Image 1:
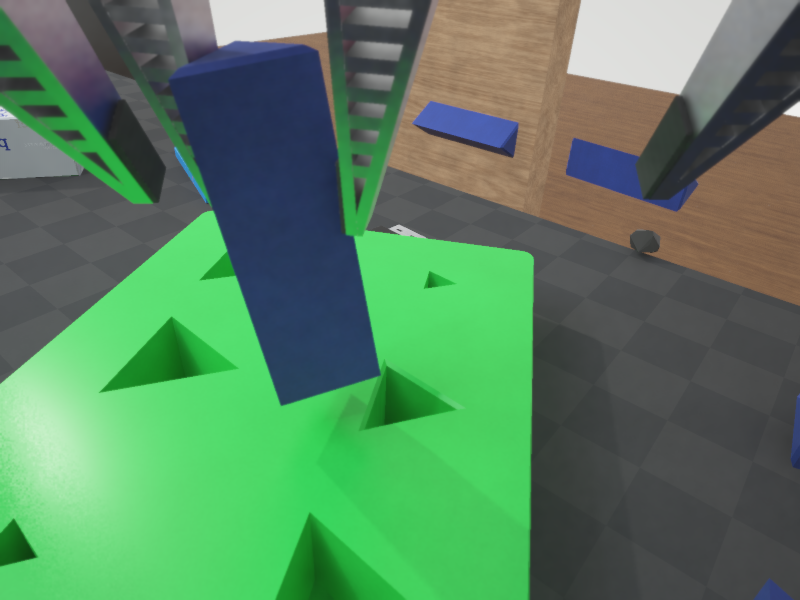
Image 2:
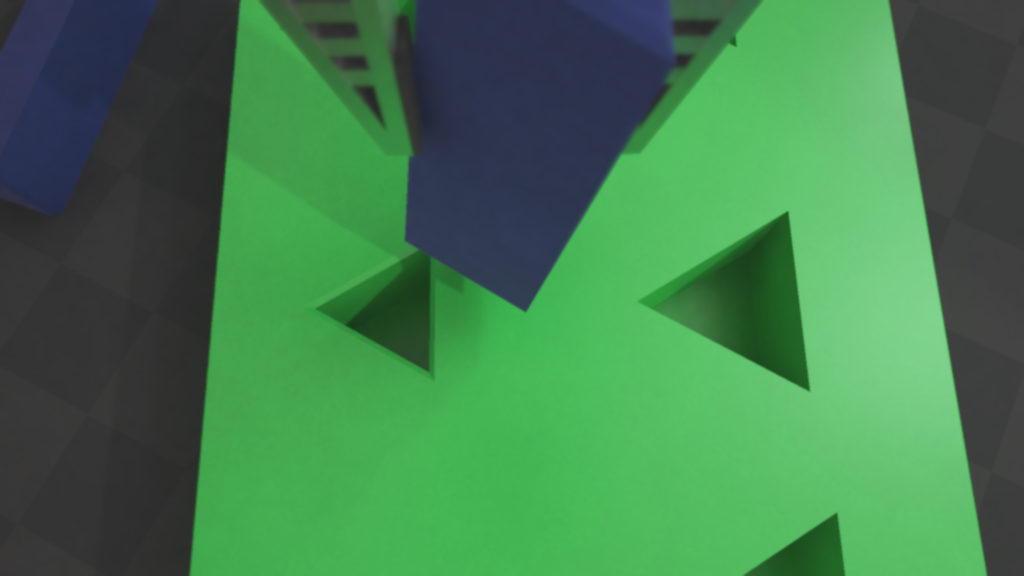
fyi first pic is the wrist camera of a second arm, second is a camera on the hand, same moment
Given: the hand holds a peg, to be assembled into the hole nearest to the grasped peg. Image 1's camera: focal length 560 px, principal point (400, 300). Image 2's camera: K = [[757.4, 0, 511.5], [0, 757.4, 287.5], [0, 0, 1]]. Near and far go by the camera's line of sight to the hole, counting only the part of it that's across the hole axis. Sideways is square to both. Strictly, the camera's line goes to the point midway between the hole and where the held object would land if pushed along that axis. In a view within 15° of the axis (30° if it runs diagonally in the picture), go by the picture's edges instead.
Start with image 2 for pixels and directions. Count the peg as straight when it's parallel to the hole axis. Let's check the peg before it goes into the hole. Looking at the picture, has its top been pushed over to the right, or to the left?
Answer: Right
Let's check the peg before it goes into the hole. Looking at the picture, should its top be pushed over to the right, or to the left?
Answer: Left
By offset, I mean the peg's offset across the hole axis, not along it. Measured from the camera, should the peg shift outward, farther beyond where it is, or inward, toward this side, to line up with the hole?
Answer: Inward
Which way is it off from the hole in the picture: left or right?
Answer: Right
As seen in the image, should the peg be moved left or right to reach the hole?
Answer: Left
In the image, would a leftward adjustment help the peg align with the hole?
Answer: Yes
